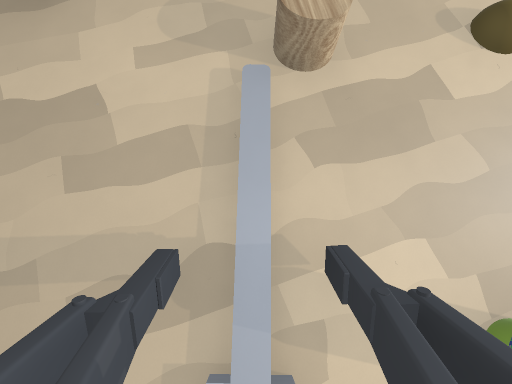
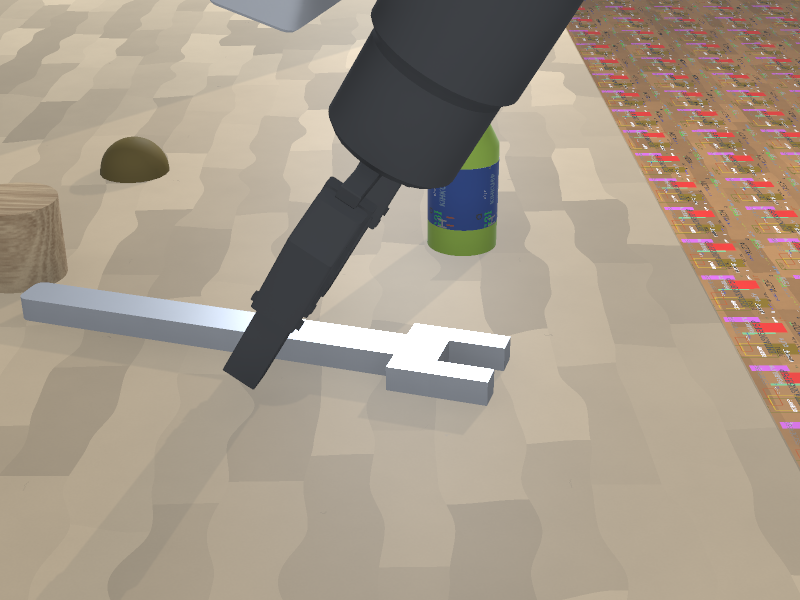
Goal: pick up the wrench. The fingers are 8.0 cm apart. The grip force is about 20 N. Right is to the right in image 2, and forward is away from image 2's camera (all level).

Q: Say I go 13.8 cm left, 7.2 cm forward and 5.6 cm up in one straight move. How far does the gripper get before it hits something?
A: All the way
